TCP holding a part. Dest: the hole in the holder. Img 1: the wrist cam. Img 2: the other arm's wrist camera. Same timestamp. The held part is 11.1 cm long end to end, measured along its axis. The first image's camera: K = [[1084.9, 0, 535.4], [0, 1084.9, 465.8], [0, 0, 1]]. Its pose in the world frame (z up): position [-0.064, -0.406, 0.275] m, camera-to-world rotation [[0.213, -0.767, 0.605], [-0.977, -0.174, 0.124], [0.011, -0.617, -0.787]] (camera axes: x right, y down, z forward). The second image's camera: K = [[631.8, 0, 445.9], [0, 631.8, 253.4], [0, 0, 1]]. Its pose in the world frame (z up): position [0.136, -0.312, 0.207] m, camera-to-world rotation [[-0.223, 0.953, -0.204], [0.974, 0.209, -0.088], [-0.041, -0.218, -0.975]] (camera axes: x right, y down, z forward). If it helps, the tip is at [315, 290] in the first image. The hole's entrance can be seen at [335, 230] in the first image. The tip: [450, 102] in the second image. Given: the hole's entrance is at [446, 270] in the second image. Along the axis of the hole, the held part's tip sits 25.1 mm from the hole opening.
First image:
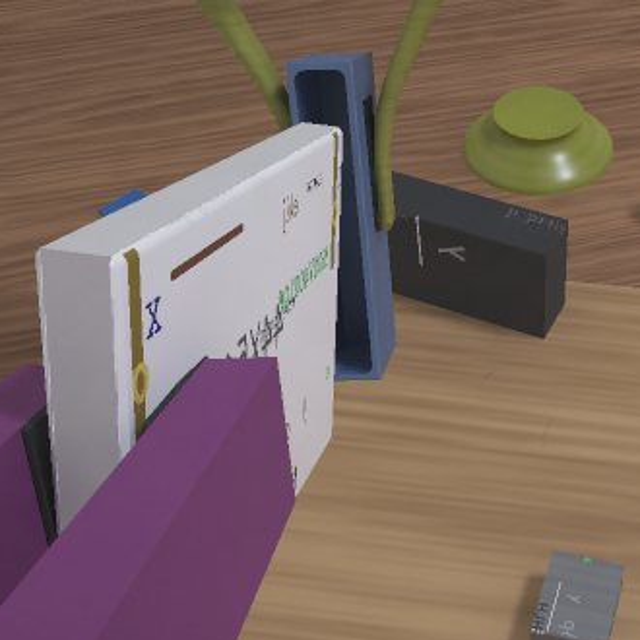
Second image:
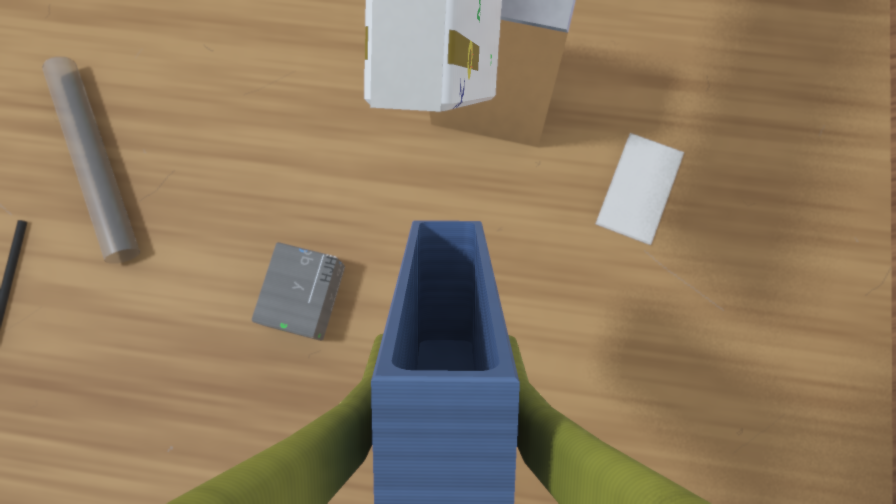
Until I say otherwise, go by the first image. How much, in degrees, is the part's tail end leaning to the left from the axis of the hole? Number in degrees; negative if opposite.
+2
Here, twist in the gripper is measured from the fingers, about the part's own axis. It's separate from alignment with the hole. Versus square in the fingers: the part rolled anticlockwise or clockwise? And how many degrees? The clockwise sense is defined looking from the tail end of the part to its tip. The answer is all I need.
Clockwise, 8°
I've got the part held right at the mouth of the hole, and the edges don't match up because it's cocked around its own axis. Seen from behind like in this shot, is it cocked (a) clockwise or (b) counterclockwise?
a
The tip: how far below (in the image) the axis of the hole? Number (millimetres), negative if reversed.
+7.4
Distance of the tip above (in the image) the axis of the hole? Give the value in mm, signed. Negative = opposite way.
-7.4
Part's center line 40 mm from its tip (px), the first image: [261, 349]
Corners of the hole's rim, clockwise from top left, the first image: [292, 70], [344, 69], [373, 374], [327, 375]
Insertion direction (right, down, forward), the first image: [0.02, -0.41, 0.91]
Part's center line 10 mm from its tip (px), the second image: [453, 34]
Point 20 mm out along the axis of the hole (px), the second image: [447, 139]
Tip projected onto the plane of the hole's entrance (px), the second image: [448, 257]
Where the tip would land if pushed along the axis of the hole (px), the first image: [337, 262]
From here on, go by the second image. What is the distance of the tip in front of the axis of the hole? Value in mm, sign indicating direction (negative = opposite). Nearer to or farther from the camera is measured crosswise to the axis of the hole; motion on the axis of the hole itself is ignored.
-7.4
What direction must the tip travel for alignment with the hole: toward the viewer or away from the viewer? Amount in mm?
Toward, 7.4 mm
